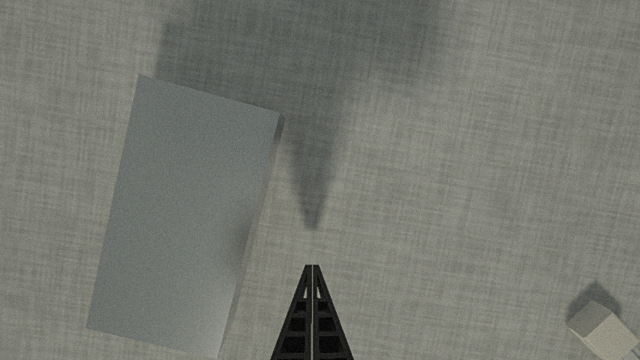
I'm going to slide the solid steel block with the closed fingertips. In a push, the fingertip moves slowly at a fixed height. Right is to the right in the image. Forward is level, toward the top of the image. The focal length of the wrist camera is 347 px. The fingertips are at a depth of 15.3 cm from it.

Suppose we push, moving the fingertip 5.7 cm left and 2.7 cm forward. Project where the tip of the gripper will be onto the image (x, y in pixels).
[178, 209]

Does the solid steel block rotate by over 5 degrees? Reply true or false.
false
